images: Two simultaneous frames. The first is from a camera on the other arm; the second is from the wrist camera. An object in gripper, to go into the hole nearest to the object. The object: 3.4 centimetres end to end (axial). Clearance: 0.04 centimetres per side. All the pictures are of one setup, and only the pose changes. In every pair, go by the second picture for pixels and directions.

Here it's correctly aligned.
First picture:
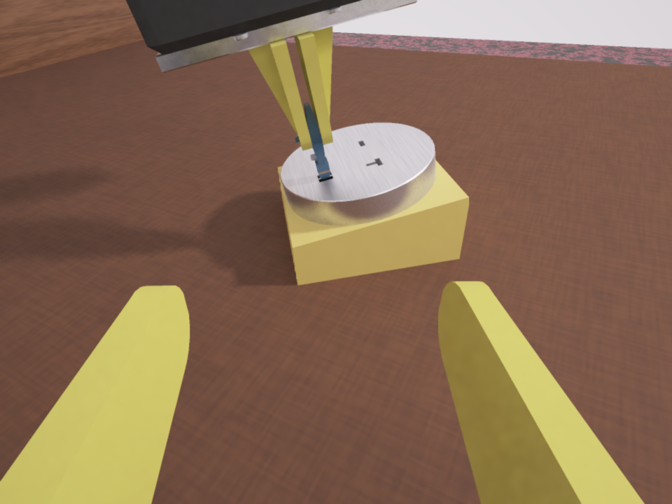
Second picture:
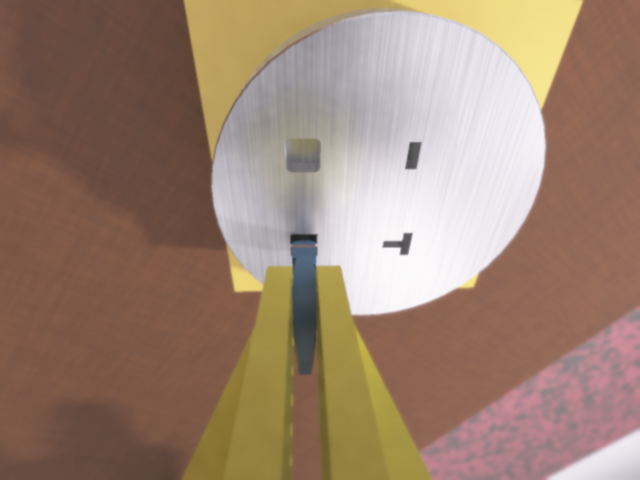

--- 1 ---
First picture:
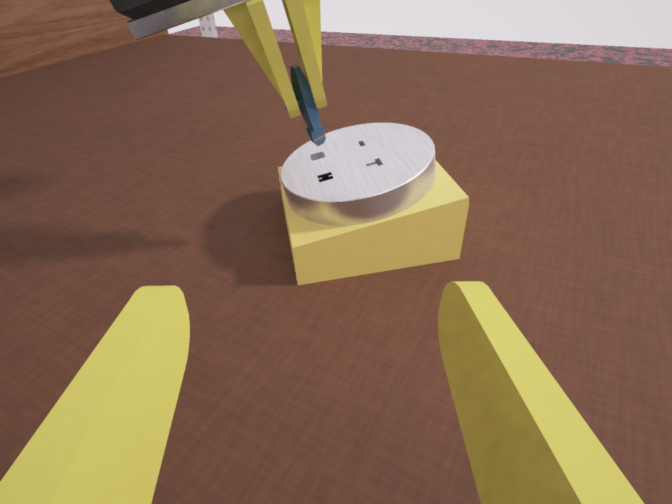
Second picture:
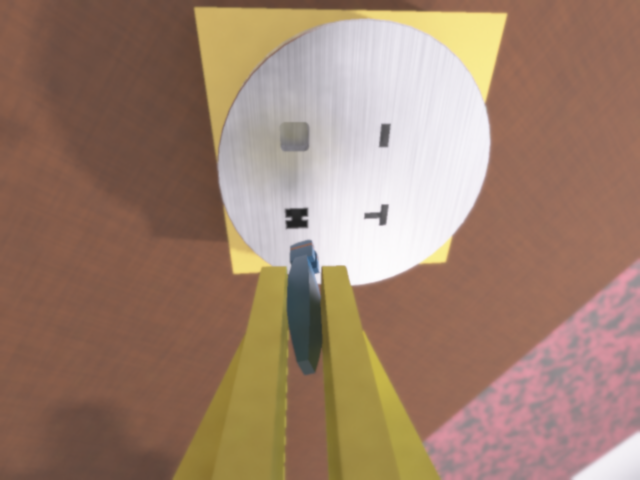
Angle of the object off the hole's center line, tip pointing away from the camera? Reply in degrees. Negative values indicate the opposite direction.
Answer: -4

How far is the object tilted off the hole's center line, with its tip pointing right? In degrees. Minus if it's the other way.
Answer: 4

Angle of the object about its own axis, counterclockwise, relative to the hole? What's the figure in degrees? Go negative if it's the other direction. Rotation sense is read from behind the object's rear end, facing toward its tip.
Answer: 18

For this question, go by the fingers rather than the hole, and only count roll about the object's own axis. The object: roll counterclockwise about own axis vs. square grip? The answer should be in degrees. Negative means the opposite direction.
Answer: 18

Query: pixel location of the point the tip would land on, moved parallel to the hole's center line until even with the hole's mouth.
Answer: (300, 215)
